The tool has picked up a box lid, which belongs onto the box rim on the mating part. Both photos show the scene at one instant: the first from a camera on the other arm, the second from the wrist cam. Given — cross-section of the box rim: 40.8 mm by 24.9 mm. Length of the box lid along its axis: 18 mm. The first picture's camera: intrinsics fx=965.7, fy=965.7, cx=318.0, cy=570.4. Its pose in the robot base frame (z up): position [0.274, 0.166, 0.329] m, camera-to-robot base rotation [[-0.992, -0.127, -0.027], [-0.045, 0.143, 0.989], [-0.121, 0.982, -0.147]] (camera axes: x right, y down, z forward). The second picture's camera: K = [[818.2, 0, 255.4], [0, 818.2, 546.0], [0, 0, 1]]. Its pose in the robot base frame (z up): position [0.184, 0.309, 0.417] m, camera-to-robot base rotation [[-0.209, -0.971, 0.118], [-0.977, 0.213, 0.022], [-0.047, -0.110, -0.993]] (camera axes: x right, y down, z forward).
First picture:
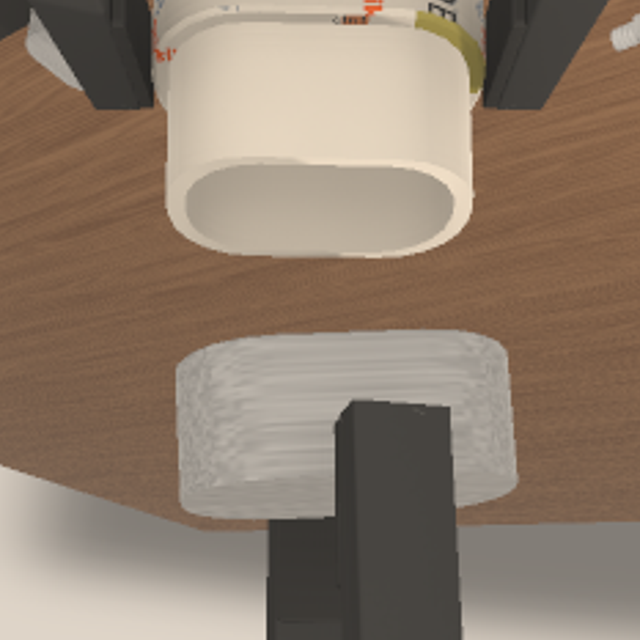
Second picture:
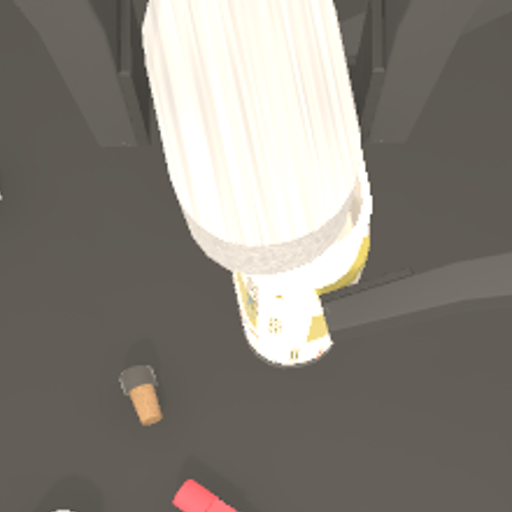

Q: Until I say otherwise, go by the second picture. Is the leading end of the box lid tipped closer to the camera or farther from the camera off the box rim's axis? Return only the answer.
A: farther
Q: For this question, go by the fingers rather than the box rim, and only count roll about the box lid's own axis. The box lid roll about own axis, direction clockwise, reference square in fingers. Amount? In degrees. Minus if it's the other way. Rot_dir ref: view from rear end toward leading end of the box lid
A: -11
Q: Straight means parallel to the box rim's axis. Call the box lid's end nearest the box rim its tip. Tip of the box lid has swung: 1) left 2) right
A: 2
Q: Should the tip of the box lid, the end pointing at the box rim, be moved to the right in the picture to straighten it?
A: No
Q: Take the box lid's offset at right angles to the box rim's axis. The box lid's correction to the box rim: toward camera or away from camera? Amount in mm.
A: Away from camera, 5.7 mm.
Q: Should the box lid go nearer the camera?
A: No
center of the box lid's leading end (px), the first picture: [340, 369]
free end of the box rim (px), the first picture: [319, 212]
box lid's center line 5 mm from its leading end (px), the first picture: [342, 403]
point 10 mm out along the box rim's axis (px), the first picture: [320, 282]
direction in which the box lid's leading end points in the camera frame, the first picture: [-0.06, -0.99, 0.11]
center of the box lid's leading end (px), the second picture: [256, 143]
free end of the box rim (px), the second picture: [300, 161]
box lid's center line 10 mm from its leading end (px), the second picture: [253, 118]
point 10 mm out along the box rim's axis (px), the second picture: [302, 137]
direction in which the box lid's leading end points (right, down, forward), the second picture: [0.04, -0.07, 1.00]
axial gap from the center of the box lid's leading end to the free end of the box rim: 18.4 mm
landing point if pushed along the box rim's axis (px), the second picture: [256, 187]
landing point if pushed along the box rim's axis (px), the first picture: [339, 247]
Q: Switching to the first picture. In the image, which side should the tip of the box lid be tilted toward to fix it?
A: Right
